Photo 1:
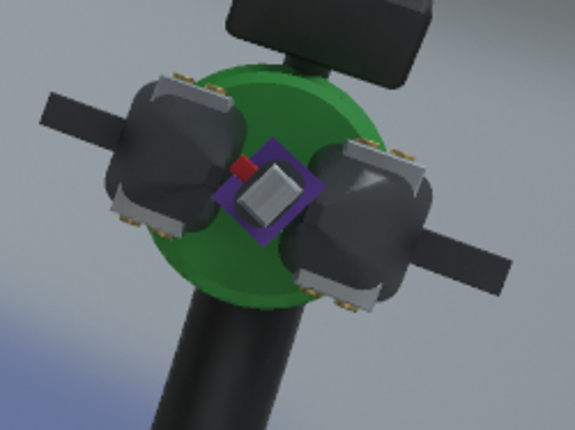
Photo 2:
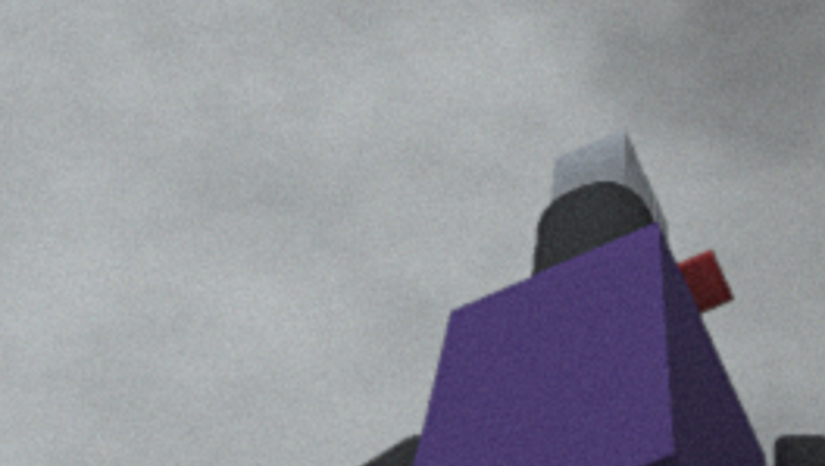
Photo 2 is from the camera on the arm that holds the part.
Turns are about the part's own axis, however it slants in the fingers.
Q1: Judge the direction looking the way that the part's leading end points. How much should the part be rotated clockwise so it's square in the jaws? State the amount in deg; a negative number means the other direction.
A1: +24.2
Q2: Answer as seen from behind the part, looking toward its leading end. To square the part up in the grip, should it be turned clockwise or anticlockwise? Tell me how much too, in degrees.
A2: clockwise, 24.2 degrees
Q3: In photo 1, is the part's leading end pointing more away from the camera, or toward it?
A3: toward
